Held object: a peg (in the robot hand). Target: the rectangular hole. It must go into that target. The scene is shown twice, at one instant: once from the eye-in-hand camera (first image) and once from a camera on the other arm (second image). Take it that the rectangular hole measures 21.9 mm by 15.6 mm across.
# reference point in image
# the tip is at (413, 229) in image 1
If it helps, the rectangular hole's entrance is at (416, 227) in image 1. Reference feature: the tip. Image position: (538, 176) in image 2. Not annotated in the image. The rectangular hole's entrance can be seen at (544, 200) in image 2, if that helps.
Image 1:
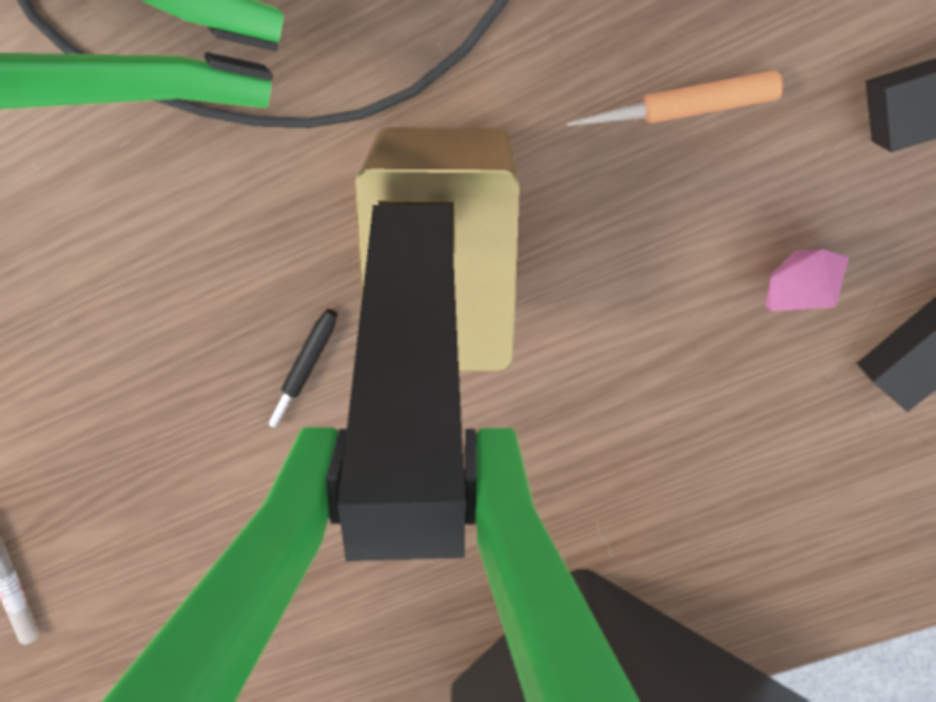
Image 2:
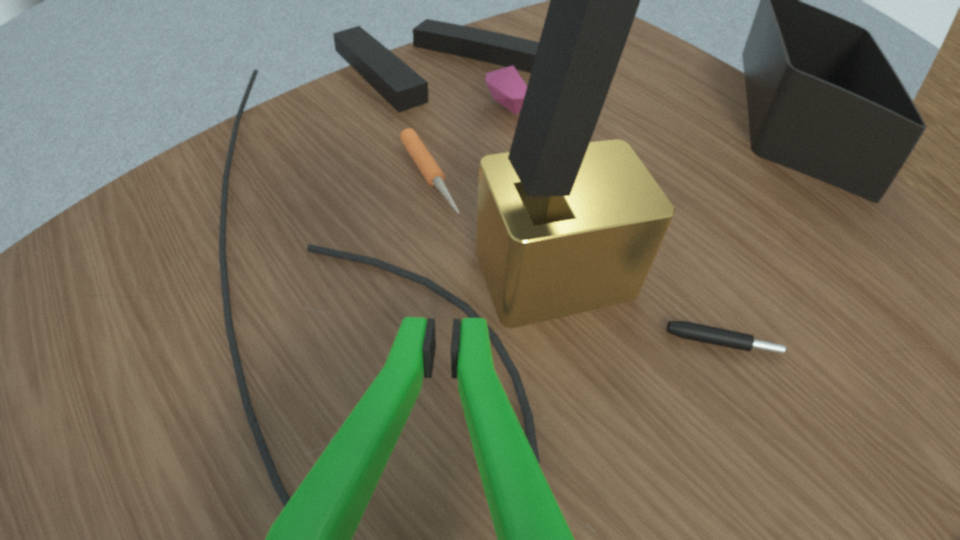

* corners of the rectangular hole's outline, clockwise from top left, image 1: (378, 201), (453, 202), (454, 253), (380, 252)
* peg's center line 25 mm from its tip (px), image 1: (411, 277)
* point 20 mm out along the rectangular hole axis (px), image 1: (412, 252)
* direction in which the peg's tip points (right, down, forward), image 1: [-0.04, -0.61, 0.79]
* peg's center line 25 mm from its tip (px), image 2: (558, 113)
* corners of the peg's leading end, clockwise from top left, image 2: (507, 158), (546, 158), (569, 195), (528, 196)
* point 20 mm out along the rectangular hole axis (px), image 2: (551, 156)
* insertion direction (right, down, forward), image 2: [-0.04, 0.63, 0.78]
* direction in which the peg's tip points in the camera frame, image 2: [-0.19, 0.68, 0.70]
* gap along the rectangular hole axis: 12 mm
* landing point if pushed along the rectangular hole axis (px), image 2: (534, 202)
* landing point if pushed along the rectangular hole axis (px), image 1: (415, 215)
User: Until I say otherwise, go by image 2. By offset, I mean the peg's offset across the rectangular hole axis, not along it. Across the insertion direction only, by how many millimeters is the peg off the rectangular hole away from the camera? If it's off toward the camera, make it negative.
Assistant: -2 mm
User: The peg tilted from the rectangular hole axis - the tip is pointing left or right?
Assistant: left
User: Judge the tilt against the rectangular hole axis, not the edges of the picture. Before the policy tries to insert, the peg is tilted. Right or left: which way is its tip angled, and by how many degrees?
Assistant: Left, 8 degrees
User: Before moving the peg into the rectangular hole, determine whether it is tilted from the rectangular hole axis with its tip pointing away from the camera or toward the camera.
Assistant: toward
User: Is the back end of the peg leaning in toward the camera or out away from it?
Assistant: away
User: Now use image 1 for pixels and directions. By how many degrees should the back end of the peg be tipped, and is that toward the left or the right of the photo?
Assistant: 5°, toward the left.
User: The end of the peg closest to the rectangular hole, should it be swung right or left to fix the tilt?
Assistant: It should be swung right.
